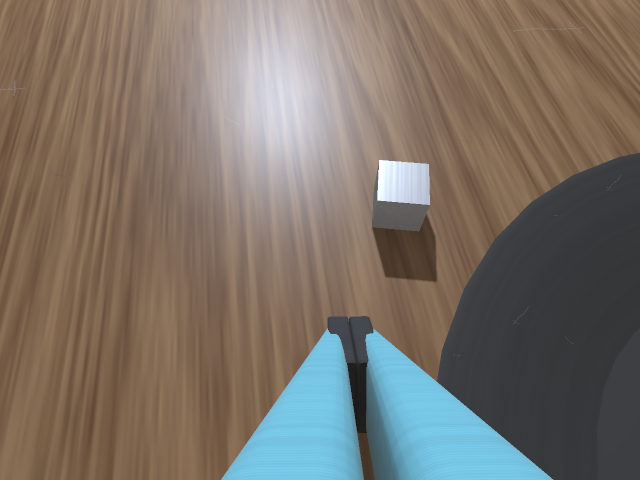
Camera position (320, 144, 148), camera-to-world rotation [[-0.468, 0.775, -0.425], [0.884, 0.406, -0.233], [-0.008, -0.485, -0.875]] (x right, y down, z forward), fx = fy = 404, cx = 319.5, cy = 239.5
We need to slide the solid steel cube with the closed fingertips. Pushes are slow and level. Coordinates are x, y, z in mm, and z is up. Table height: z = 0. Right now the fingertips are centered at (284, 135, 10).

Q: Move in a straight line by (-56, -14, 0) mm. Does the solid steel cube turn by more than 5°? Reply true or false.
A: true

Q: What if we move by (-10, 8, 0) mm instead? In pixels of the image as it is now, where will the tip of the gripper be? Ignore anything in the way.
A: (382, 332)

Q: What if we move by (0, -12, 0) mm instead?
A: (316, 328)
